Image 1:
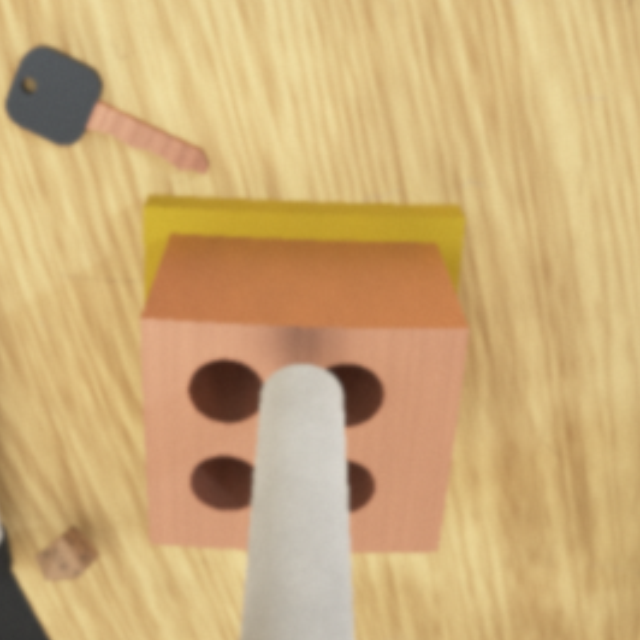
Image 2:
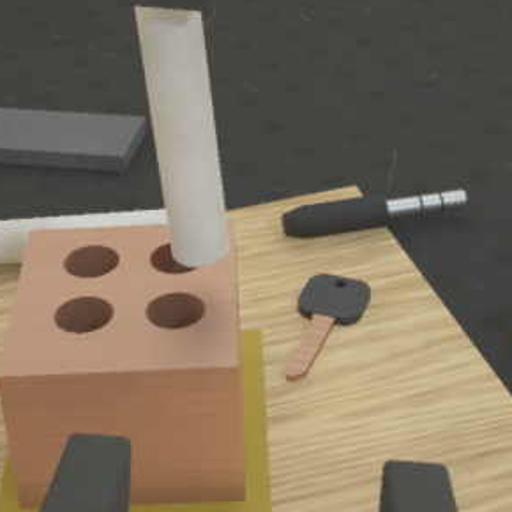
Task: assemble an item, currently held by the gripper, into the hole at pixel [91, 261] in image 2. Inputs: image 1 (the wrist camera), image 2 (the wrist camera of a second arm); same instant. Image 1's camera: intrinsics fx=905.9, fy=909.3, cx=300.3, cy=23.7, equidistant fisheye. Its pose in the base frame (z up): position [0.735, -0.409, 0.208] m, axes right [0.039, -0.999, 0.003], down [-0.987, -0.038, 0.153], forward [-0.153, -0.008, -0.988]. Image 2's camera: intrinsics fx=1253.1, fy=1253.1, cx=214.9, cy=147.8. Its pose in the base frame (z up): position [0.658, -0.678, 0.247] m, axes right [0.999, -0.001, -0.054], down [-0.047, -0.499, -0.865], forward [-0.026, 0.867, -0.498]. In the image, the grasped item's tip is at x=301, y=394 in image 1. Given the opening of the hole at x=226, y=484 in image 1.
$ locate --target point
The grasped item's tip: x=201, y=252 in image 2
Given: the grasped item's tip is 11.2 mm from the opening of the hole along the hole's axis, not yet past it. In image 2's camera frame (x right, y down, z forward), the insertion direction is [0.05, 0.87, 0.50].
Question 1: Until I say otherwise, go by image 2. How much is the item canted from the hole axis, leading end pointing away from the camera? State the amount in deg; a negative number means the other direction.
-1
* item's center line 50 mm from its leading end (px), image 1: x=298, y=595
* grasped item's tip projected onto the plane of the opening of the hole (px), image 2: x=203, y=288
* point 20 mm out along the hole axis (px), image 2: x=83, y=199
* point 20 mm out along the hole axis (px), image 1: x=219, y=545
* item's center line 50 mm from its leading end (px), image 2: x=177, y=78
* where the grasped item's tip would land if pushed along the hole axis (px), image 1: x=301, y=364
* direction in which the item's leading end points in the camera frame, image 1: [0.01, -0.21, 0.98]

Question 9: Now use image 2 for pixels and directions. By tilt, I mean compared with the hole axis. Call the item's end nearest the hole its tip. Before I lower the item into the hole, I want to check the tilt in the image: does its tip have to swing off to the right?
No

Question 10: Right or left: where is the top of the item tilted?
left
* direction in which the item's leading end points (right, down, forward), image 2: [0.11, 0.87, 0.49]

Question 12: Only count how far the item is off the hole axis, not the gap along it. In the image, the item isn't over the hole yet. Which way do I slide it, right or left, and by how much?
Left, 28.9 mm

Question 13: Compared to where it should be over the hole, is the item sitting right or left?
right

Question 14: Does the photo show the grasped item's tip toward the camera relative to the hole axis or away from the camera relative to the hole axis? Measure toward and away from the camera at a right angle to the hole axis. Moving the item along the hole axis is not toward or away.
toward

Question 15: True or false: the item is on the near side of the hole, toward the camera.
True
